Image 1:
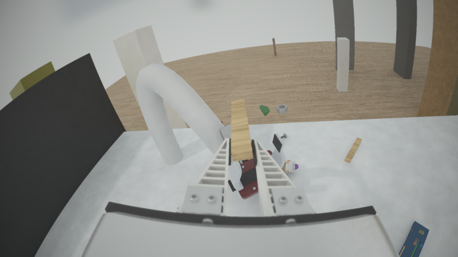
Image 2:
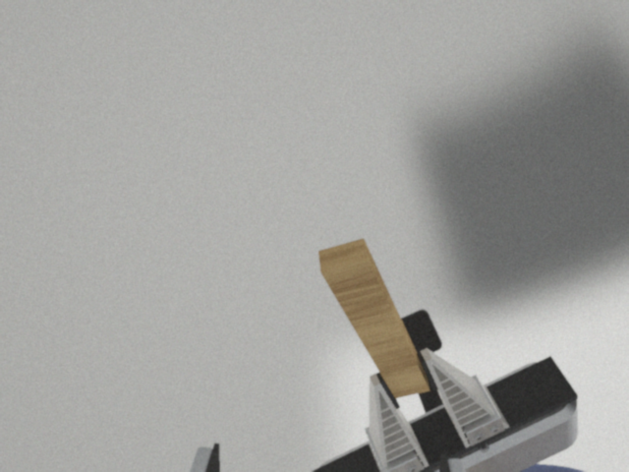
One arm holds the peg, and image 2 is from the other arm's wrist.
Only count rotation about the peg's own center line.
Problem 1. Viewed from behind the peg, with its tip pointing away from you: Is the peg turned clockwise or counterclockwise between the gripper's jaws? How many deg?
Counterclockwise, 13.7 degrees
